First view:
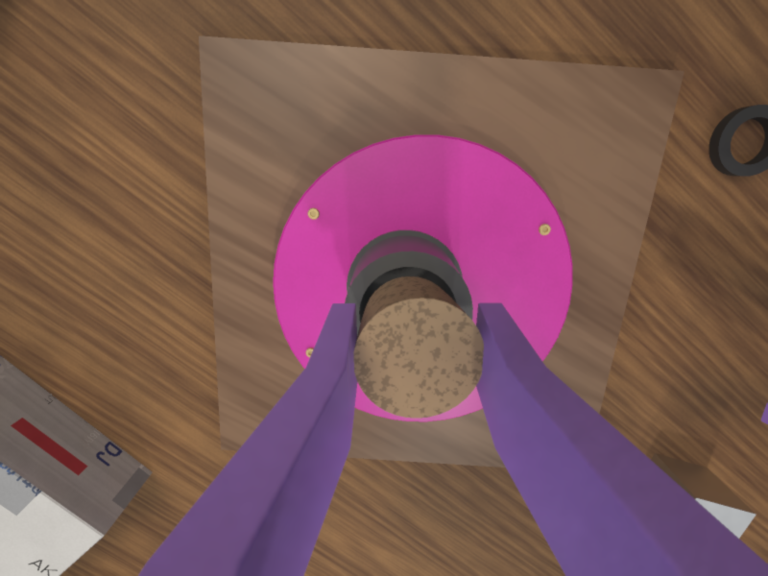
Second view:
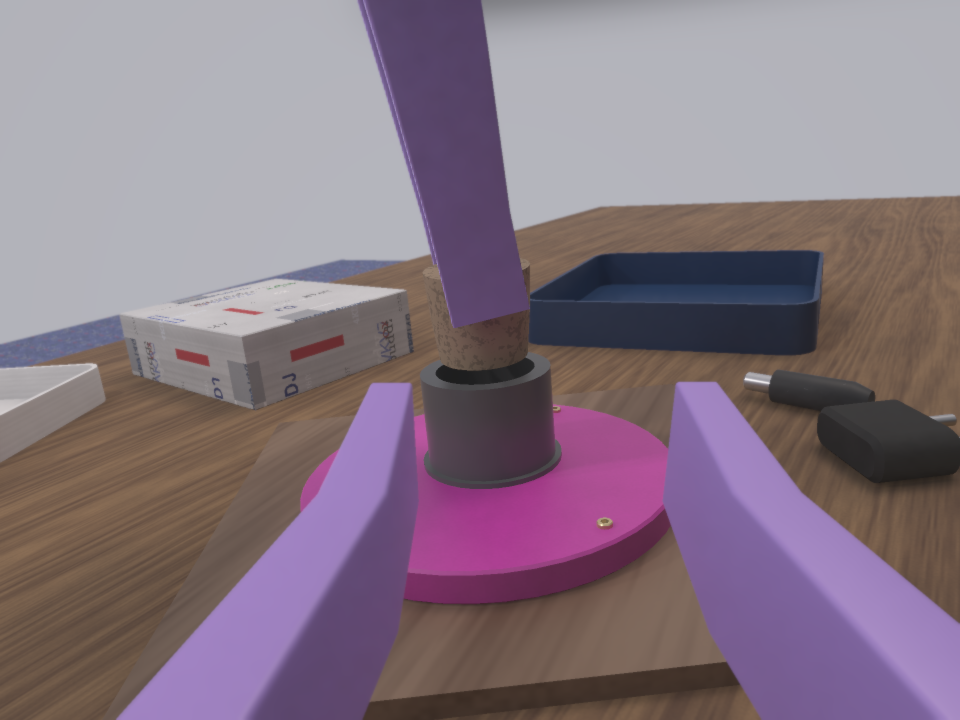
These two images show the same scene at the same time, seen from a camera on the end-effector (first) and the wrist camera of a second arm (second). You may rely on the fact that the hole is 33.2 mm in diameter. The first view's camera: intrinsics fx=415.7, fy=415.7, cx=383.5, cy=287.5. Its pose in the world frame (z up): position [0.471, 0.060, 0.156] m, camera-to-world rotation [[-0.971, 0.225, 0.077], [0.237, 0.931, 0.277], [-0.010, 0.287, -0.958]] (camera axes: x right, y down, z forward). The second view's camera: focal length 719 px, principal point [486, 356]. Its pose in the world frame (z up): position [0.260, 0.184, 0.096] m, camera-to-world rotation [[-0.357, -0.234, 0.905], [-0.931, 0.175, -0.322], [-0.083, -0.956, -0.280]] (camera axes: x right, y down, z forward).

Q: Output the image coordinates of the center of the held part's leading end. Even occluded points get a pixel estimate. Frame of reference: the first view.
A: [408, 319]
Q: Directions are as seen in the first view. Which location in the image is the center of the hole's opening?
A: [408, 314]
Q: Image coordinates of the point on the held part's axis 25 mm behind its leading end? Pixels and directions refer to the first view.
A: [417, 353]
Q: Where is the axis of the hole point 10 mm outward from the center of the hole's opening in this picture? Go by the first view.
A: [409, 325]
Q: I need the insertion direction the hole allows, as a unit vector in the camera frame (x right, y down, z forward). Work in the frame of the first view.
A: [0.01, -0.29, 0.96]
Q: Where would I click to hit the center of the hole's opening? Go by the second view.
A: [484, 368]
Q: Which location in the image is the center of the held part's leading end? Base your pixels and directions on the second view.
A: [483, 354]
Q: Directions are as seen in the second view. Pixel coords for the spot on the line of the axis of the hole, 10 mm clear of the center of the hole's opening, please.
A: [482, 339]
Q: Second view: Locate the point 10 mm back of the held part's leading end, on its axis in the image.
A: [481, 326]
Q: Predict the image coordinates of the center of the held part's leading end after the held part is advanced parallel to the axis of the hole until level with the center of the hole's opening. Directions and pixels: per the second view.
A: [485, 368]
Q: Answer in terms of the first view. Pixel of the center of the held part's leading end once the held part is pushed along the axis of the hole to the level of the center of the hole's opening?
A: [408, 314]
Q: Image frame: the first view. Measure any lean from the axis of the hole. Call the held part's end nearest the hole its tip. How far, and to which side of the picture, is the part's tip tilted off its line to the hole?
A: 3° to the left
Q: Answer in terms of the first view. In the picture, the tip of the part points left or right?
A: left
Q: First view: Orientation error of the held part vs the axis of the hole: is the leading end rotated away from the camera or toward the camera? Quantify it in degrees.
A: Toward, 1°
